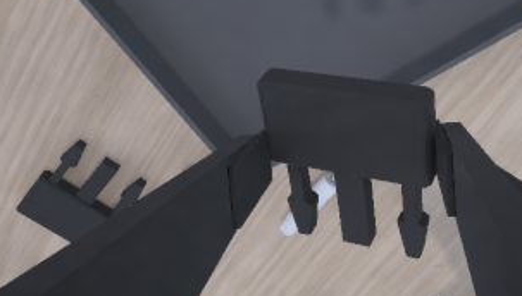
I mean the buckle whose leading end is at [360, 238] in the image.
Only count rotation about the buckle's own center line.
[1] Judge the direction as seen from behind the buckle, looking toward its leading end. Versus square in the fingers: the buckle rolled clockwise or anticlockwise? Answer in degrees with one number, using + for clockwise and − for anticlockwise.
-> 20
